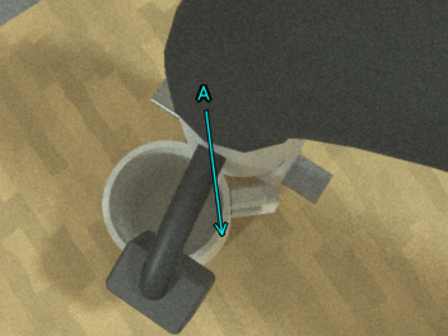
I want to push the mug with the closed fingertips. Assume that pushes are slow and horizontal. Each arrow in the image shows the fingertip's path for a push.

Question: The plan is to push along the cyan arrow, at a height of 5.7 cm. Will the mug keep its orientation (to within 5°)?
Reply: No.
